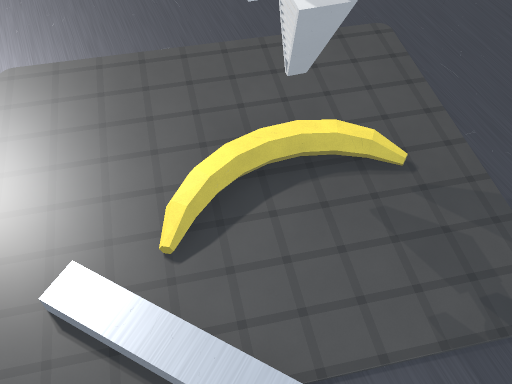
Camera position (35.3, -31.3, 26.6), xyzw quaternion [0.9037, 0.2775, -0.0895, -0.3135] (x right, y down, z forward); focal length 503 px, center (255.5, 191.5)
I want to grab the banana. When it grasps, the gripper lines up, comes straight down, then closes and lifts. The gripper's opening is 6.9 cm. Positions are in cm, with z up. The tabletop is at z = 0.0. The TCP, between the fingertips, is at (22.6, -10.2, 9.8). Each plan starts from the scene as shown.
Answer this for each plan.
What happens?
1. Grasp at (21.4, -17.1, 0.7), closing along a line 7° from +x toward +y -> It's held firmly, and lifts cleanly.
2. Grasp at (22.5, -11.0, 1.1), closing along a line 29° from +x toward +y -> A finger hits the banana on the way in.
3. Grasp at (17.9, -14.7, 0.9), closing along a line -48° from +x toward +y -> A finger hits the banana on the way in.
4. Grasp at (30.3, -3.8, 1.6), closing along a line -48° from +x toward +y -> The fingers miss it, and close on air.
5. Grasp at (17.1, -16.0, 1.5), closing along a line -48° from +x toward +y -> The fingers miss it, and close on air.
